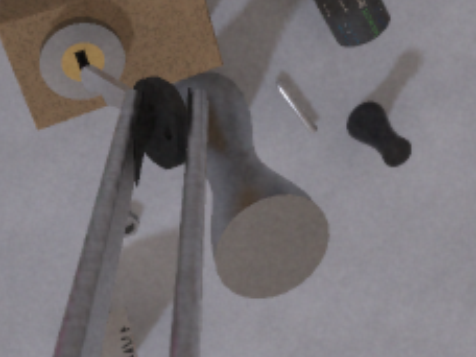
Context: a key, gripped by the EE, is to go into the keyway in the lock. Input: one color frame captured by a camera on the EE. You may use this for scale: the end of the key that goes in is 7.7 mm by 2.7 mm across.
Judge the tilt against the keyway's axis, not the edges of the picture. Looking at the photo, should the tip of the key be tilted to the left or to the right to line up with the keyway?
To the right.
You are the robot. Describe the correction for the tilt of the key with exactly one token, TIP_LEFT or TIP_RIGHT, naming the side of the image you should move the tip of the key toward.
TIP_RIGHT
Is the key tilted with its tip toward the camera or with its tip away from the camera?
It's tilted 3° with its tip away from the camera.
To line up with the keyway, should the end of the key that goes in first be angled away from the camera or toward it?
toward
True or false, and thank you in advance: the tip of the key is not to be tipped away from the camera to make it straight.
True
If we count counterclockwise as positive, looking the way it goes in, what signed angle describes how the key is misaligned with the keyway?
-14°
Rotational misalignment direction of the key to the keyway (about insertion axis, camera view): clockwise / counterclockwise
clockwise
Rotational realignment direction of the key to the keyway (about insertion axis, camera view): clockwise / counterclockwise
counterclockwise
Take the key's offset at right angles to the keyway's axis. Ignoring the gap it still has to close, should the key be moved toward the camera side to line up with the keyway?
No
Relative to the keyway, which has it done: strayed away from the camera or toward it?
toward
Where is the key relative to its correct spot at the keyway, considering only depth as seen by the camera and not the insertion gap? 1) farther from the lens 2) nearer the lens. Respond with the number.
2
